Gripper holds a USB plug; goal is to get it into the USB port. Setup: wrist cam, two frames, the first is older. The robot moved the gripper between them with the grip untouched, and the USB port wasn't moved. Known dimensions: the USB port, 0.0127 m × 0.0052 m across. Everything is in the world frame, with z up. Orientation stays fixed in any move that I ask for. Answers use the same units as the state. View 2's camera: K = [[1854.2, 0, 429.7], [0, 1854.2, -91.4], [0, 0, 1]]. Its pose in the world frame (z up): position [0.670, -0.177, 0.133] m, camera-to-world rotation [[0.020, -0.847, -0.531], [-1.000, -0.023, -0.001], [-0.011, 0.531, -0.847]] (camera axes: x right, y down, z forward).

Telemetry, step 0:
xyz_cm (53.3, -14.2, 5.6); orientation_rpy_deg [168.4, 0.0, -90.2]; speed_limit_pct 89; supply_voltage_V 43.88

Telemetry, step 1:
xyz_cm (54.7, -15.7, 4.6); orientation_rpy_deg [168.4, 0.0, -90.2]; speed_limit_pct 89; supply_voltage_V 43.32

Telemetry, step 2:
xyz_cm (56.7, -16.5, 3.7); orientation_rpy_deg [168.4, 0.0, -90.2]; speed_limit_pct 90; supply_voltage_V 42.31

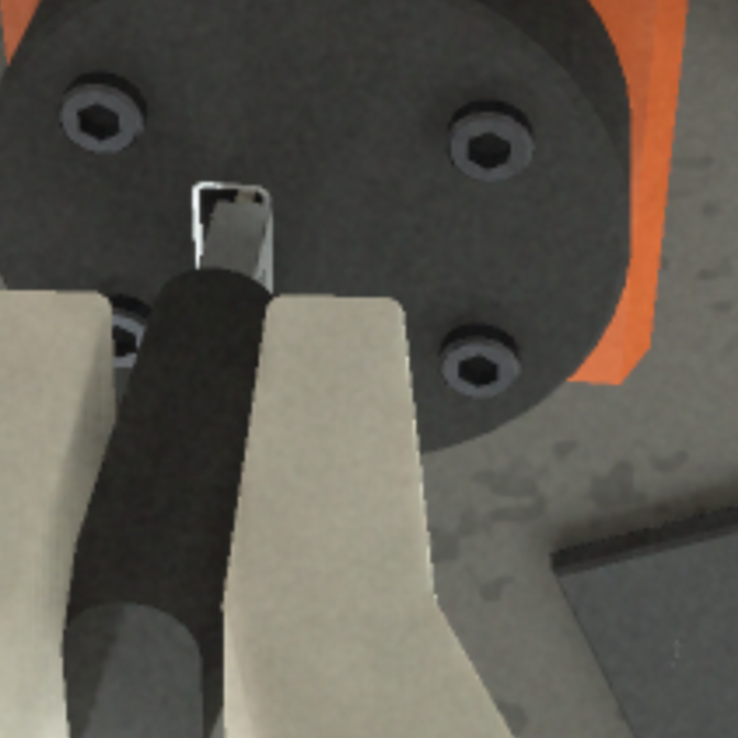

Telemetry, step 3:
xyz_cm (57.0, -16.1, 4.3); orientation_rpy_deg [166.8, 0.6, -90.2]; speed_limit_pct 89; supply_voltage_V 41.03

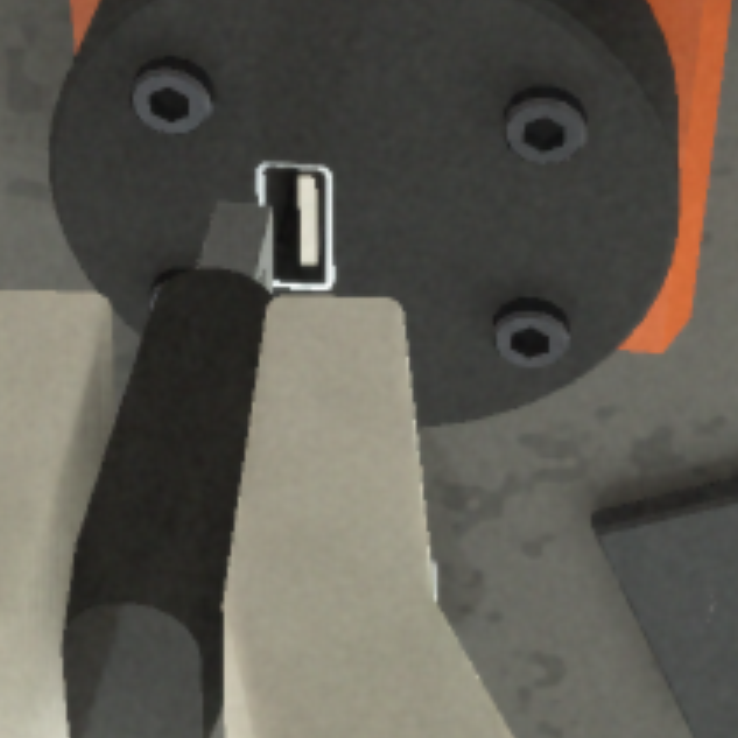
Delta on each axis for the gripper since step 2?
(0.3, 0.4, 0.6)
